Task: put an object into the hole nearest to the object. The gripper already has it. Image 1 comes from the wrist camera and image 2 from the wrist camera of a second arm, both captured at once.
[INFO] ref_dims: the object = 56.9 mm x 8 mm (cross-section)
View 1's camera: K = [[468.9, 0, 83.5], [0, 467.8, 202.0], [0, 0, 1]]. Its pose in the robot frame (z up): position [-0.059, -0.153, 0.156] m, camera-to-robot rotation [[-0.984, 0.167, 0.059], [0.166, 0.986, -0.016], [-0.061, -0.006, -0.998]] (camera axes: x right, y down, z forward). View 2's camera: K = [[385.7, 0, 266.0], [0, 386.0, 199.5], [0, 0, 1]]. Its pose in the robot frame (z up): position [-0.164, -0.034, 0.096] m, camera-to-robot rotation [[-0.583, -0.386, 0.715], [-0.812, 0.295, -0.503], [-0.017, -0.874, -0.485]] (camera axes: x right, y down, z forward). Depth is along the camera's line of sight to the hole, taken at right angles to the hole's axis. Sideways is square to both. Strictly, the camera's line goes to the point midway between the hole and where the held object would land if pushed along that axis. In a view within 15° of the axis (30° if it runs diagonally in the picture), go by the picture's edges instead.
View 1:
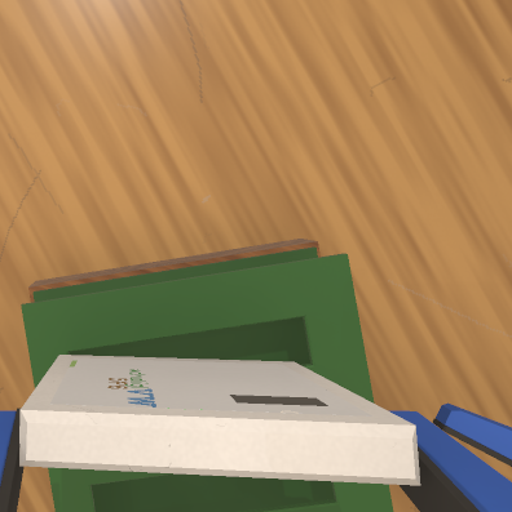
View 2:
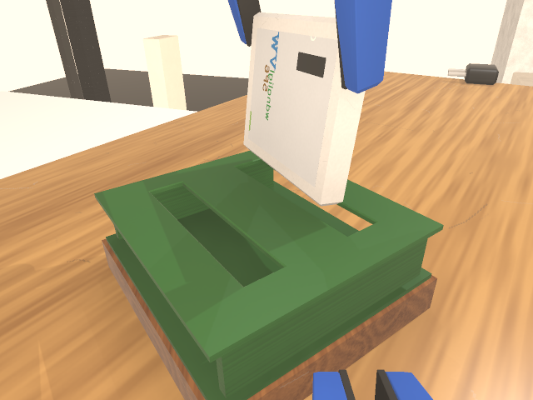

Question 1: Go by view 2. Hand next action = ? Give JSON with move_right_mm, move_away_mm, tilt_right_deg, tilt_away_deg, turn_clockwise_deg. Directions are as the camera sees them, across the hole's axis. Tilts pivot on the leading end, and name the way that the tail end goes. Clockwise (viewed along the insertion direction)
{"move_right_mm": 3.9, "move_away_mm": -2.9, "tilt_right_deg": -6, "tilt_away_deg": -5, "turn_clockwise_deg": -10}
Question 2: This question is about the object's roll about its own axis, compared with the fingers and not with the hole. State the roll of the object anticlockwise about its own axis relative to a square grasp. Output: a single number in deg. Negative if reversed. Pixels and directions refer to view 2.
-1
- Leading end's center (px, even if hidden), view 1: [174, 373]
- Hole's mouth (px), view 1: [188, 359]
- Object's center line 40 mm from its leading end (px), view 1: [202, 427]
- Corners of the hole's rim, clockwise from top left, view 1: [68, 352], [304, 317], [313, 365], [75, 399]
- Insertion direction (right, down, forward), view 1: [0.06, 0.01, 1.00]
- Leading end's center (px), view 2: [284, 172]
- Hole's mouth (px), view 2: [295, 190]
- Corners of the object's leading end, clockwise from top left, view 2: [247, 148], [259, 147], [335, 204], [320, 206]
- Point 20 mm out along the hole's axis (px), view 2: [297, 135]
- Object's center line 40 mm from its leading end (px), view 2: [300, 50]
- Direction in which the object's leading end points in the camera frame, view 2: [-0.10, 0.90, 0.42]
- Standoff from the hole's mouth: 5.5 mm
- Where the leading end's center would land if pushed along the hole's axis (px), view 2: [284, 186]
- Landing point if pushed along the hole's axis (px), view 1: [171, 366]
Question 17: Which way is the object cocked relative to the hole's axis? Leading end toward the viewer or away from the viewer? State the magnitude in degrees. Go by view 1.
Away, 8 degrees
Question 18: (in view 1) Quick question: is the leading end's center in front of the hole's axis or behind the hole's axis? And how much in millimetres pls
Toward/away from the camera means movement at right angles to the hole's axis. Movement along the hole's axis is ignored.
Behind, 0.1 mm
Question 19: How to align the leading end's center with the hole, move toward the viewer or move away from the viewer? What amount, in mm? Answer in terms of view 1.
Toward, 0.1 mm
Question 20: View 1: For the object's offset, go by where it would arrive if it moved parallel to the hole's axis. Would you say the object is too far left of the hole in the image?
Yes
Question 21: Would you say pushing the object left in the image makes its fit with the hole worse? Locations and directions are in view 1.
Yes
